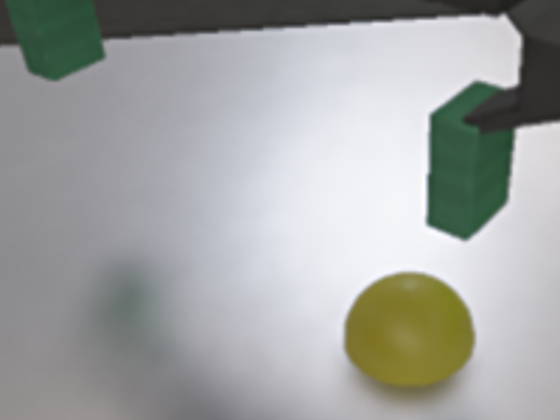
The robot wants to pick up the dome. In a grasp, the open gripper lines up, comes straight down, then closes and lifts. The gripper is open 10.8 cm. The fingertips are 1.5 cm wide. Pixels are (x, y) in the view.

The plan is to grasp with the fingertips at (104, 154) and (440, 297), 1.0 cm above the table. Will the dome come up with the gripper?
No
